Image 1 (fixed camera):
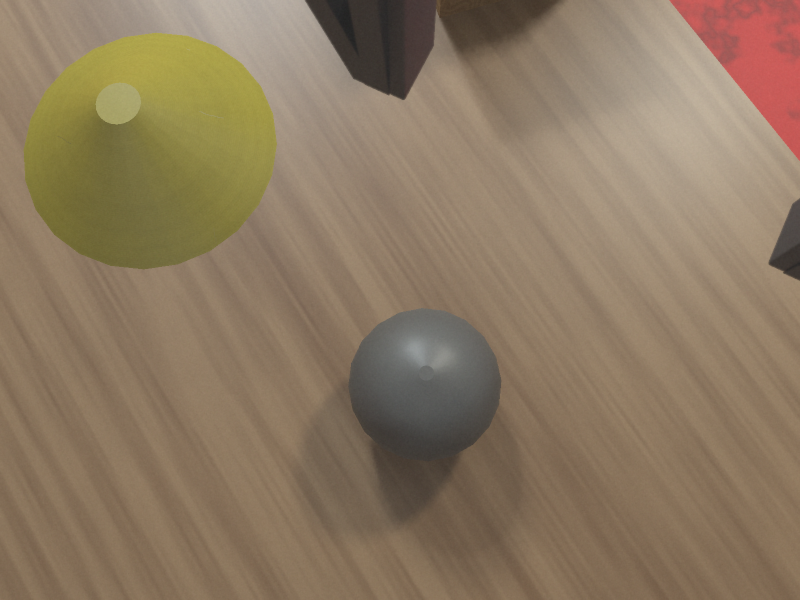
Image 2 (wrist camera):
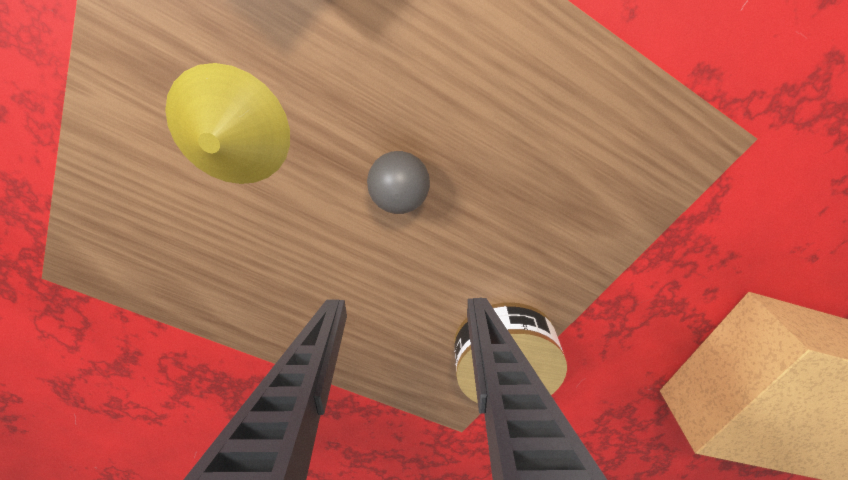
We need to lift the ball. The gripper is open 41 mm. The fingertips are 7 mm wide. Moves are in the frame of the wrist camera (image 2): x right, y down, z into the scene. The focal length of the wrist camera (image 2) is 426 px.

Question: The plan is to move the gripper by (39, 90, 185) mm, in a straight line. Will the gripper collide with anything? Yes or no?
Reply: No

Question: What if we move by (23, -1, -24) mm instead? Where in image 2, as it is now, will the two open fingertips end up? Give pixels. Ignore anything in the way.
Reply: (413, 317) and (558, 315)

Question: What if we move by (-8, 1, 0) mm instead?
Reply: (323, 310) and (444, 309)

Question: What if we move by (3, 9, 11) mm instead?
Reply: (361, 328) and (473, 327)

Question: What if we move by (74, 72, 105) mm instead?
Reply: (505, 401) and (575, 400)

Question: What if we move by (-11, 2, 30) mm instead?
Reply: (333, 302) and (433, 301)

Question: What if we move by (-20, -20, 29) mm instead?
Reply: (309, 246) and (409, 245)

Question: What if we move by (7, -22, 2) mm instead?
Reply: (367, 242) and (486, 241)

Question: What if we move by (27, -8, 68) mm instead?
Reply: (425, 269) and (507, 268)
